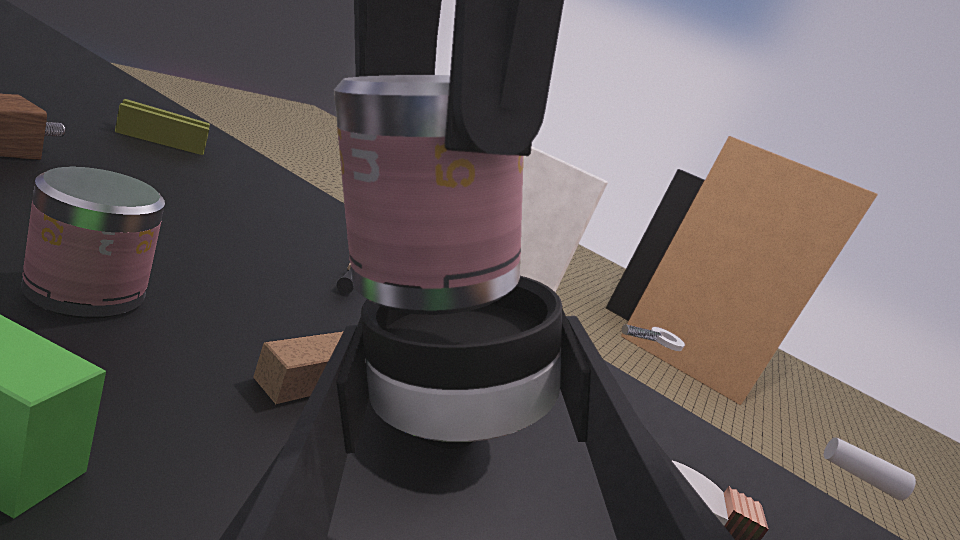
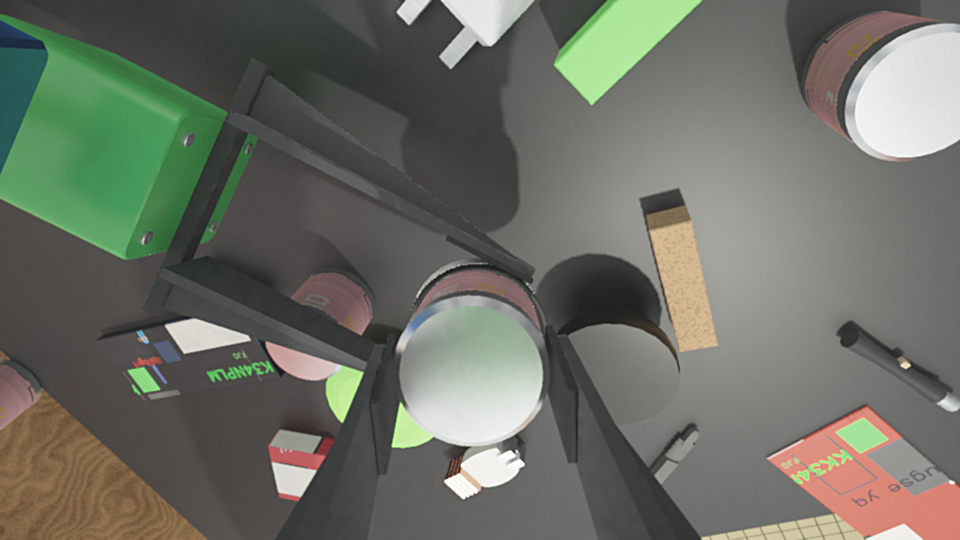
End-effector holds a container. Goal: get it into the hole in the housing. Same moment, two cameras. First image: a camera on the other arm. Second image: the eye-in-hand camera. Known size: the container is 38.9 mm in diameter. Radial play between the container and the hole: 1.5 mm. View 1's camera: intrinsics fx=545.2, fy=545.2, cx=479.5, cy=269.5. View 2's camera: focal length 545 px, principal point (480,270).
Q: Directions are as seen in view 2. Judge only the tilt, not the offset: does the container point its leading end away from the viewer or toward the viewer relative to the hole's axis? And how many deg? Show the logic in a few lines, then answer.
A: If it were straight, the container would be seen about 16° from end-on
It's seen about 15° from end-on
Its back end leans 16 - 15 = 1° toward the viewer, so its leading end points away from the viewer
Answer: away, 1°
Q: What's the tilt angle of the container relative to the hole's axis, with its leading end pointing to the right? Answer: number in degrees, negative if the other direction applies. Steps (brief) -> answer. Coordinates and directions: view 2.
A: Leading end at (477,326)
30 mm back along its center line: (473,355)
If it were straight, that would be at (480,356)
The difference has a component of 6.7 px to the left
At about 3.69 px/mm, that's 6.7 / 3.69 = 1.8 mm
Its back end leans asin(1.8 / 30) = 3° that way, so its leading end points to the right
Answer: 3
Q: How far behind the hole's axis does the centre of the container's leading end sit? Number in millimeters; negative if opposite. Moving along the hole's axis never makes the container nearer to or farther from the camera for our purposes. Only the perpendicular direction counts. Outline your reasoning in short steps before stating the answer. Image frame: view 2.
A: View 2: leading end at (477,326), hole at (477,339)
View 1: leading end at (437,281), hole at (461,301)
Let g be the gap along the axis, d the offset away from view 2's camera, and s the offset to the right in view 2
s ≈ 0.4 mm
In view 2 it looks -4.3 mm out along the axis: 0.3 g + 0.95 d = -4.3
In view 1 it looks 4.8 mm out along the axis: 0.93 g + 0.2 d + 0.31 s = 4.8
Solving: g = 6.4 mm, d = -6.6 mm
Answer: -6.6
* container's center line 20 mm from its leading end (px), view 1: (434,198)
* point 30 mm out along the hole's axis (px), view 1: (457,178)
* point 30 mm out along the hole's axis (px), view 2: (480,370)
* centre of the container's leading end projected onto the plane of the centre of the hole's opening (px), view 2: (476,320)
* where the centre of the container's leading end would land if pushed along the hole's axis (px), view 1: (438,307)
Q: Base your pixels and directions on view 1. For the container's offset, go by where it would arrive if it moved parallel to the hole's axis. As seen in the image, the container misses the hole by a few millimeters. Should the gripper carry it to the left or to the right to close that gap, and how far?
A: To the right, 5.7 mm
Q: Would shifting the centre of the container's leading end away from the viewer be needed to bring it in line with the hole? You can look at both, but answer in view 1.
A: yes
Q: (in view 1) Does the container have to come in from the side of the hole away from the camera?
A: No
